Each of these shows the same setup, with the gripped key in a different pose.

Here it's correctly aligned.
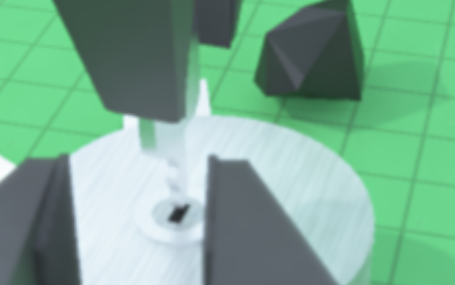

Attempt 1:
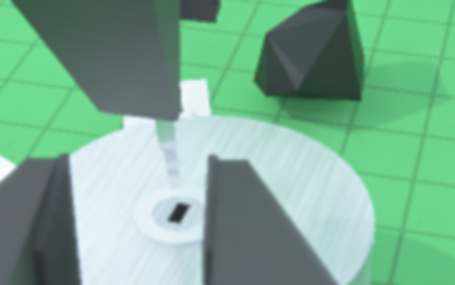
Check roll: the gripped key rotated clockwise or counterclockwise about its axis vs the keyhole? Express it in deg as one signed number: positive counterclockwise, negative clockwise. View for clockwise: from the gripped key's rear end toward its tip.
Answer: 25

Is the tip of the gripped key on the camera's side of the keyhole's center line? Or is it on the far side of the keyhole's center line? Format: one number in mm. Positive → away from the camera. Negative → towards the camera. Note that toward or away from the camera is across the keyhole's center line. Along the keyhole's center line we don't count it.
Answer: -1.8

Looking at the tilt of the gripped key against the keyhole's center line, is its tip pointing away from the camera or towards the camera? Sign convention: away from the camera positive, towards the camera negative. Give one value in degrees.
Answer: 6

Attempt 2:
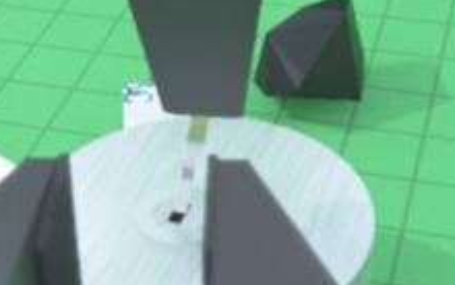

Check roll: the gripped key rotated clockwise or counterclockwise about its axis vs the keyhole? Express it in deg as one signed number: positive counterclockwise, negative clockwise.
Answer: 16

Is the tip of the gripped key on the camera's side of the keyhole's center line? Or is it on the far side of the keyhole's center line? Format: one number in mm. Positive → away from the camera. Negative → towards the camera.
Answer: -4.3

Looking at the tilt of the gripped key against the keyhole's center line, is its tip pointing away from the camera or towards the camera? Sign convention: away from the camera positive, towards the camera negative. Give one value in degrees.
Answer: -7

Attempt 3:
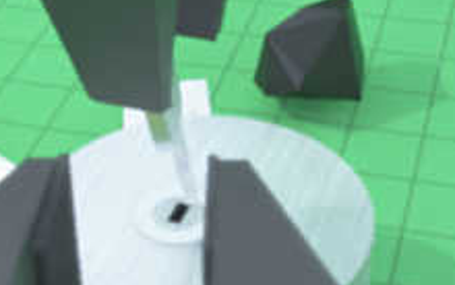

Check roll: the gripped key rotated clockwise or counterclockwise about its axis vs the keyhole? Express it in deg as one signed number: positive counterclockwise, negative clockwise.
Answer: 19

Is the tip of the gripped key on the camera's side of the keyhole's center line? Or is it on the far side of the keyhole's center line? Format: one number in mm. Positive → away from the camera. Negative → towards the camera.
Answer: -3.5

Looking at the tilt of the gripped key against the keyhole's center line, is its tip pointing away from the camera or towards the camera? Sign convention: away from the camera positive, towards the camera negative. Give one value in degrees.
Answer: -4

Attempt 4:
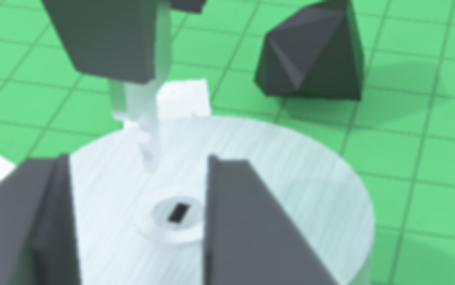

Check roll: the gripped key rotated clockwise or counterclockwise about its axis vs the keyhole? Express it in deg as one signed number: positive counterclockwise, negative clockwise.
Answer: 0

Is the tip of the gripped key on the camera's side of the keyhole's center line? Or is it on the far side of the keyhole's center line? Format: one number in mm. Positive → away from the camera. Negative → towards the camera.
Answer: 8.9

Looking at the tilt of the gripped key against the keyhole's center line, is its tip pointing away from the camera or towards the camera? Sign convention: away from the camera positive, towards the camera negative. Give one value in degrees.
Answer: 0

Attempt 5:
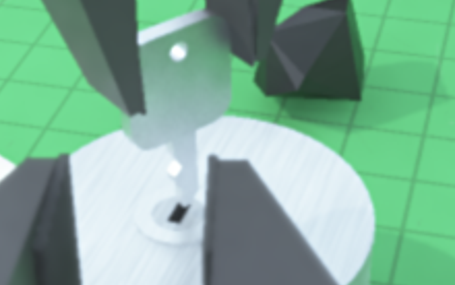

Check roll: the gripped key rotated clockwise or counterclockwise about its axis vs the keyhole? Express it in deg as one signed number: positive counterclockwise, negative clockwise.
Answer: -34

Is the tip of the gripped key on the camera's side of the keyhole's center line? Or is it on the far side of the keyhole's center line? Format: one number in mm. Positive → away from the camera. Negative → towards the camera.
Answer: 0.3

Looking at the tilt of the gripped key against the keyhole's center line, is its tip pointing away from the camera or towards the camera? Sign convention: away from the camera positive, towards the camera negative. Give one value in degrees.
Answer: 0

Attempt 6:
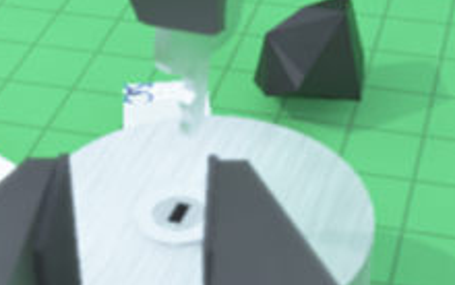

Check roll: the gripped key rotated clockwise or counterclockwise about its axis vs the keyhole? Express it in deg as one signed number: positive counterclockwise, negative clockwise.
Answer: -14

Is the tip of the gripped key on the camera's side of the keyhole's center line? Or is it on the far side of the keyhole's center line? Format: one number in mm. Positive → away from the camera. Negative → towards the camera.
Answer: -1.5

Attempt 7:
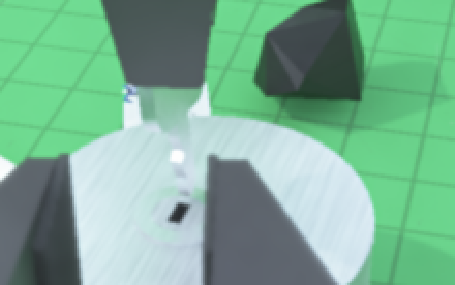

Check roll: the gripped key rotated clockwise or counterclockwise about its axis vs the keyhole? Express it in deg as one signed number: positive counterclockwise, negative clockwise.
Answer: -2

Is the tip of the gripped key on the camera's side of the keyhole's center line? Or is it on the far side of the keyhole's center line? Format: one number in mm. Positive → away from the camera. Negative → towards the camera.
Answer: 4.4

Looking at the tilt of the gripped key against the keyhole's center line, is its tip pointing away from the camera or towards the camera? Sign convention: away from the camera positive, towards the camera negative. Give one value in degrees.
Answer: -11
